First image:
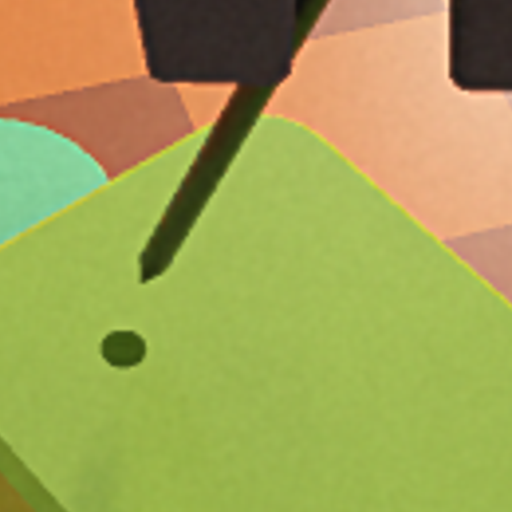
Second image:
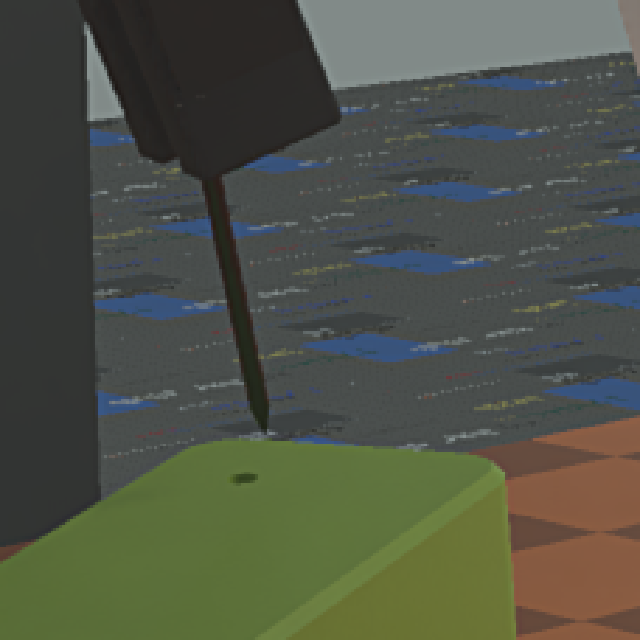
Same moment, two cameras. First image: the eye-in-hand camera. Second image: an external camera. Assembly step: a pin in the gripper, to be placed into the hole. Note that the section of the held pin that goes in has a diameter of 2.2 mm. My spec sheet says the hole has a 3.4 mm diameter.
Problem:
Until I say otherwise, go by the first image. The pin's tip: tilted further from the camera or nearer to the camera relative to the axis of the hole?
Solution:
further

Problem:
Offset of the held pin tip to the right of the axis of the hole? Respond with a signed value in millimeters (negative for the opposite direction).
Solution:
1.1

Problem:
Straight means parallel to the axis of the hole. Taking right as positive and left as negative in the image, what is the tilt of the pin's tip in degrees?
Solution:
-13°

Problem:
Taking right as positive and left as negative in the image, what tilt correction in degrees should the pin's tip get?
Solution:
13°

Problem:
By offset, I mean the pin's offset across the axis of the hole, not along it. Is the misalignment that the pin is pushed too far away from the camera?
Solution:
Yes
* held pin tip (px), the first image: [142, 281]
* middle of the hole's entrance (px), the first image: [123, 348]
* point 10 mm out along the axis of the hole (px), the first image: [126, 263]
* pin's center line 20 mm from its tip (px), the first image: [221, 146]
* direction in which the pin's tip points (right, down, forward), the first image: [-0.31, 0.48, 0.82]
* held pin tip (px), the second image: [265, 433]
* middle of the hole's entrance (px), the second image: [242, 478]
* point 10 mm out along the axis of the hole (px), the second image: [235, 388]
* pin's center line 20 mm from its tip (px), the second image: [231, 274]
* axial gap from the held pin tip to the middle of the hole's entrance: 4.8 mm
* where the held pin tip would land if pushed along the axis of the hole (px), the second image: [269, 476]
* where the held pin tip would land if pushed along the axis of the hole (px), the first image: [140, 321]
